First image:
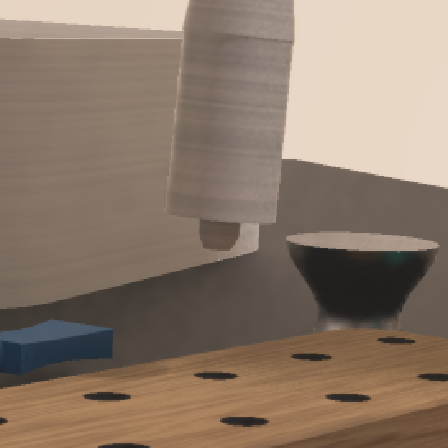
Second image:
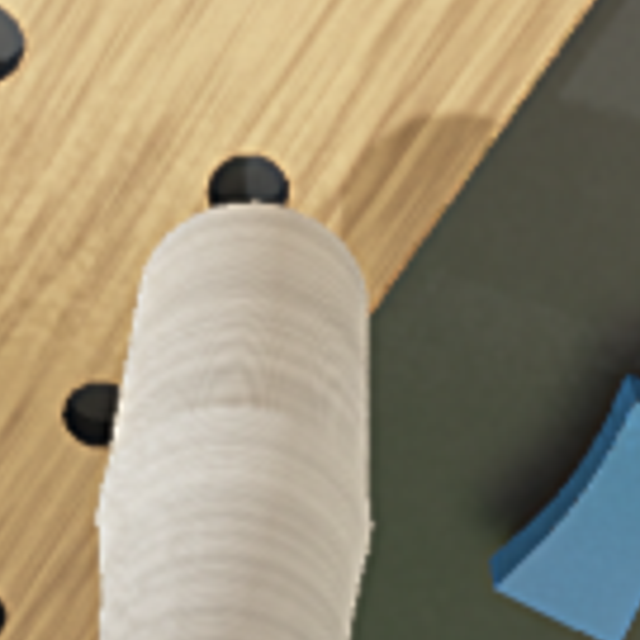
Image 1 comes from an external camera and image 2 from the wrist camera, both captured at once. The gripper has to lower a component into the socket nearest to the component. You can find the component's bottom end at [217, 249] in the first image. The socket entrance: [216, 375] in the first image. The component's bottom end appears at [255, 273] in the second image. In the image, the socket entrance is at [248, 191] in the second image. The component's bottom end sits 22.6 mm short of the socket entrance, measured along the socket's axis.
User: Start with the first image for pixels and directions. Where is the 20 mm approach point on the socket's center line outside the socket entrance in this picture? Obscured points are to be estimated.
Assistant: [221, 262]
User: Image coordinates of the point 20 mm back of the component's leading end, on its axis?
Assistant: [228, 135]
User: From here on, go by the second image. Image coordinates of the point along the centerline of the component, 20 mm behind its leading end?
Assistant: [245, 395]
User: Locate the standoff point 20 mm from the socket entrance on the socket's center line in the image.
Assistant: [249, 285]
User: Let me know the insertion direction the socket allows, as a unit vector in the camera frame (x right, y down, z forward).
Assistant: [0.00, -0.52, 0.85]
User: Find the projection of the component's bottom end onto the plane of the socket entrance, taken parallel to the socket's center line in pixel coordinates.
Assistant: [253, 168]
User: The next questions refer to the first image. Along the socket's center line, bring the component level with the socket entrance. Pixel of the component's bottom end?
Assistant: [211, 377]
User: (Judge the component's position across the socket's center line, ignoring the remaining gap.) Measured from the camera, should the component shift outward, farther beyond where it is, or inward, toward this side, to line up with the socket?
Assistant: Outward
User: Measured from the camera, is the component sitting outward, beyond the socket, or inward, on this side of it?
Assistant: Inward
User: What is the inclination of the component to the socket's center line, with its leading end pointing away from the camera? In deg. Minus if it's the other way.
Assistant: -2
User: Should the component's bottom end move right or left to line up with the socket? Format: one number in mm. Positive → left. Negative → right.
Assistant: -1
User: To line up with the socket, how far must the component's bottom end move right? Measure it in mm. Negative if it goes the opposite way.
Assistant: 1
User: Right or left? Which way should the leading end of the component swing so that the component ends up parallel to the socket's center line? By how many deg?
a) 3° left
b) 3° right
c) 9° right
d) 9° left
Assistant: b
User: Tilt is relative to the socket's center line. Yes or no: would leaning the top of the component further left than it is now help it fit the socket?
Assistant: yes
